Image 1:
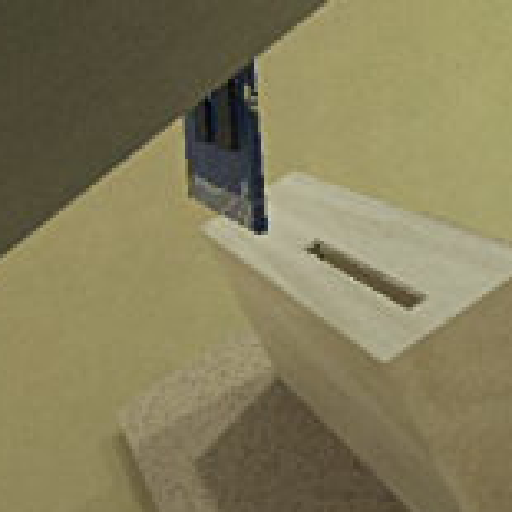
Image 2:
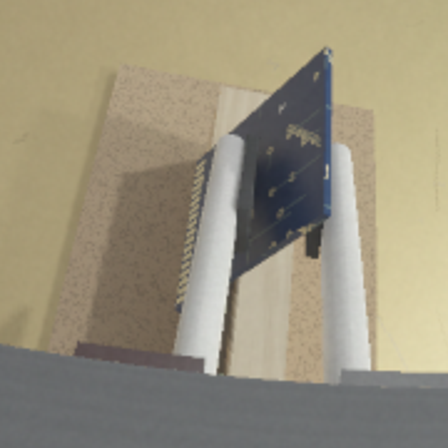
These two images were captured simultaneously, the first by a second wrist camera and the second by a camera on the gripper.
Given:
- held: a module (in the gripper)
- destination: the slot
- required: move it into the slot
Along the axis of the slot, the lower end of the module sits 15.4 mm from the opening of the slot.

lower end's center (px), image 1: [223, 213]
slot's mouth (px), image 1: [355, 269]
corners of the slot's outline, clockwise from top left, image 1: [303, 247], [314, 240], [423, 298], [409, 308]
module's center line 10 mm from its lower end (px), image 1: [217, 142]
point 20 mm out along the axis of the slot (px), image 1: [290, 145]
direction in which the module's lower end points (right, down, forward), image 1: [0.08, 1.00, -0.05]
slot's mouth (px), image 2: [230, 295]
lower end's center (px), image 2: [189, 233]
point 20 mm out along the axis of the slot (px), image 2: [246, 253]
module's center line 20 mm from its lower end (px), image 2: [242, 192]
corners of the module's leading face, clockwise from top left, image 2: [196, 161], [202, 164], [181, 313], [174, 311]
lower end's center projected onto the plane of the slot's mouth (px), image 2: [181, 266]
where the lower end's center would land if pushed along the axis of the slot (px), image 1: [272, 306]
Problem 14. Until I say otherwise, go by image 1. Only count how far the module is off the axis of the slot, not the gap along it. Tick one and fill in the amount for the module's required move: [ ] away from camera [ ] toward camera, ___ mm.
Toward camera, 2.7 mm
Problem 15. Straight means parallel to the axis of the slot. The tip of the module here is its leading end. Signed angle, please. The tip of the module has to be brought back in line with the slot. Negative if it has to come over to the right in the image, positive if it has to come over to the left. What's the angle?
-23.3°
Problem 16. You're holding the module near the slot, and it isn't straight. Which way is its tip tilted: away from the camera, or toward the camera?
toward
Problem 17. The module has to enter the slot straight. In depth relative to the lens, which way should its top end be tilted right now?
Toward the lens
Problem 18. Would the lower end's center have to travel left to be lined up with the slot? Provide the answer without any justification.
no
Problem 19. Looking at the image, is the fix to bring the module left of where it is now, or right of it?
The fix is to bring it right.
